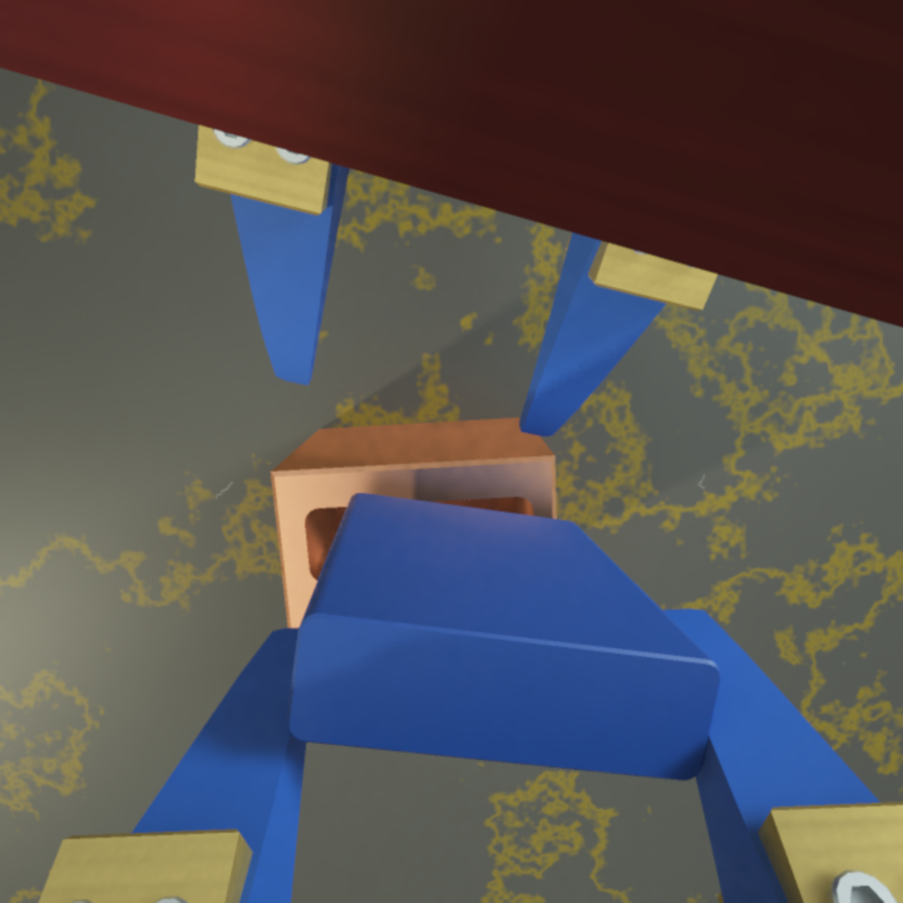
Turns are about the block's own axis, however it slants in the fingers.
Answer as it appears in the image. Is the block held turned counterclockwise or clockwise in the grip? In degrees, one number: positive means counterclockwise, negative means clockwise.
-12
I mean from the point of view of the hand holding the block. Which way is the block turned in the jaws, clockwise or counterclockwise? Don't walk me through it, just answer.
clockwise
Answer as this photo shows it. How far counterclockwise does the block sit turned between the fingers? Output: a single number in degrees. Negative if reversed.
-12
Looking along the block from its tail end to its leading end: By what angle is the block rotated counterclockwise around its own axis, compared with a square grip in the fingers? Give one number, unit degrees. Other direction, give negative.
-12
